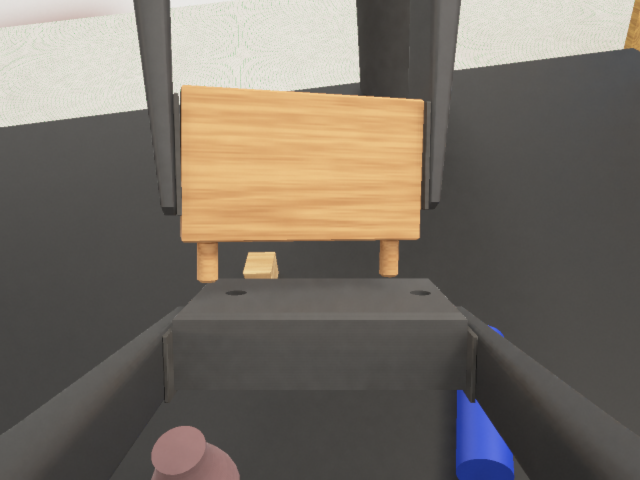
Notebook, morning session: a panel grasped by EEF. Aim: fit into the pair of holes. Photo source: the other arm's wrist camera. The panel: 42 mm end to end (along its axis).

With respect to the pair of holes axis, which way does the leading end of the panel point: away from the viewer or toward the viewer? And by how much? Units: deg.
toward, 1°
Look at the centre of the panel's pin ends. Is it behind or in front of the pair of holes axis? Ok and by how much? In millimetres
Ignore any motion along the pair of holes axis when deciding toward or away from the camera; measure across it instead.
in front, 0.6 mm
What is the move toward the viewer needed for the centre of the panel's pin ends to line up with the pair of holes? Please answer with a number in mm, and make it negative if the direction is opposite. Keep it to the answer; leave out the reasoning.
-0.6
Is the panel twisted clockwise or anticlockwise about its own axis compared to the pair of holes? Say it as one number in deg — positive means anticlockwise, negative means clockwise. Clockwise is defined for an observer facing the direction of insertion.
16
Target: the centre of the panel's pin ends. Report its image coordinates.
[302, 278]
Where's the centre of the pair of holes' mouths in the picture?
[328, 292]
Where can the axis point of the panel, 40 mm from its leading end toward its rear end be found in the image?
[304, 105]
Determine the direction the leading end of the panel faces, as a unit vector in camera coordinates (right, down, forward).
[-0.02, 1.00, 0.09]
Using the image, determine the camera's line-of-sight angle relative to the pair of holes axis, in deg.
77°
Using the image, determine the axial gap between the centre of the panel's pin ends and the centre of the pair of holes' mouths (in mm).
3.5 mm
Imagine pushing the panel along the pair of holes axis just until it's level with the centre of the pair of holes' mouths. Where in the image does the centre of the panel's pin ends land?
[302, 293]
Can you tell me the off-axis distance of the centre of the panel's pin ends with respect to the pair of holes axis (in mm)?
6.2 mm
